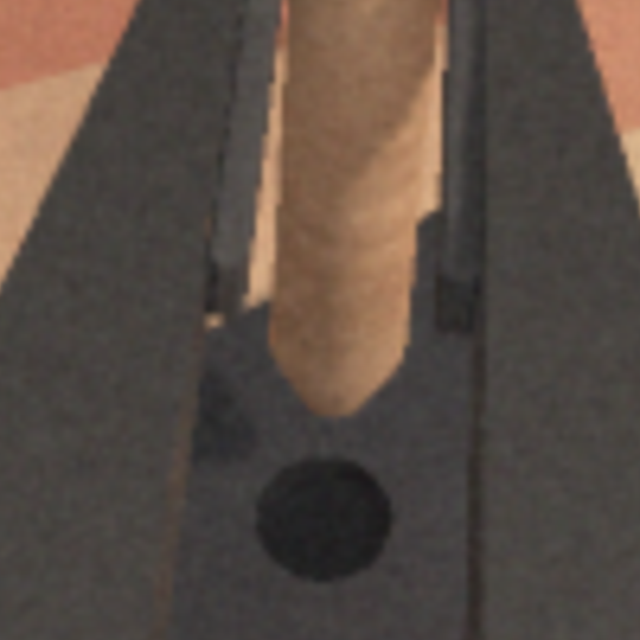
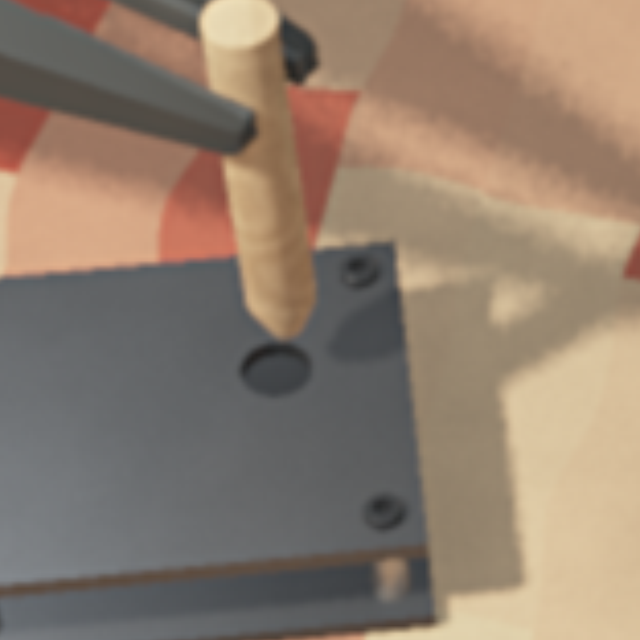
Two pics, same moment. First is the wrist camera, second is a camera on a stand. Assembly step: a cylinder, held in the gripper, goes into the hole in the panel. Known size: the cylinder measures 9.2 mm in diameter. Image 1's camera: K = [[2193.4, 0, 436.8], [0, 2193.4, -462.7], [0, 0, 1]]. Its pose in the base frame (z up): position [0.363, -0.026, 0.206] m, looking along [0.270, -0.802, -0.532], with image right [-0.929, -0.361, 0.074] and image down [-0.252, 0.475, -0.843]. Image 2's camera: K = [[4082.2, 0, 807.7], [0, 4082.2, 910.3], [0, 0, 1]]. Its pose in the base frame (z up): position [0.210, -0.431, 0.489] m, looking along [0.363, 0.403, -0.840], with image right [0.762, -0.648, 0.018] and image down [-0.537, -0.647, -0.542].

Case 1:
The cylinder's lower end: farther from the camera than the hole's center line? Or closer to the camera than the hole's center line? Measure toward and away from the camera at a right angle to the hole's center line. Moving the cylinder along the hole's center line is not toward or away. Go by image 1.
farther
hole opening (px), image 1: (323, 517)
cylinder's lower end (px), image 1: (333, 387)
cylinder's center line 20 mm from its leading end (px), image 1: (348, 193)
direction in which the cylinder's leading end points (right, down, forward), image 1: [-0.08, 0.83, 0.55]
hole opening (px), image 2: (276, 369)
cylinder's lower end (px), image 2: (286, 324)
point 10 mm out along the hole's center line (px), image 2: (269, 320)
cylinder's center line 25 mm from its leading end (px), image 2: (265, 193)
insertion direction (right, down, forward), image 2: [-0.02, 0.54, 0.84]
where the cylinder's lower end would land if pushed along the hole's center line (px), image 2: (293, 377)
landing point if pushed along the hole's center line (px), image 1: (326, 482)
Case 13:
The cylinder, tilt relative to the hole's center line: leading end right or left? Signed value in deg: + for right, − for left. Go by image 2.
+1
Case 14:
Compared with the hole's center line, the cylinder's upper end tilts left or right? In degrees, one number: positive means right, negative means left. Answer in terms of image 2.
-1
